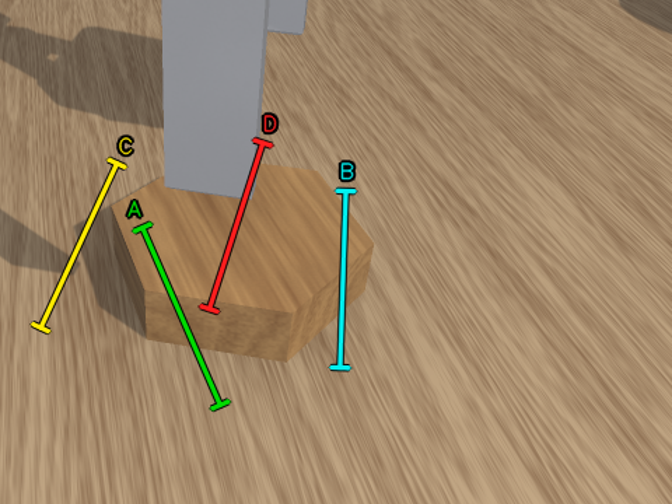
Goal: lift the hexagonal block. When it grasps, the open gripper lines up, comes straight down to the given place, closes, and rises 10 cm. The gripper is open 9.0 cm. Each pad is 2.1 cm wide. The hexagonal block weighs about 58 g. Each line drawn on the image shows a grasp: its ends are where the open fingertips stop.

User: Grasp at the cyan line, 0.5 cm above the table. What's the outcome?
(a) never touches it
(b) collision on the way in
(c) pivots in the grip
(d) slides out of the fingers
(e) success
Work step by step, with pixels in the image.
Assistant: Open fingertips: (340, 367) and (345, 191)
Way in: clear.
The fingers overlap it by 1.5 cm from their tips.
They meet a corner or a slope.
That's too steep for friction to hold.
Answer: d
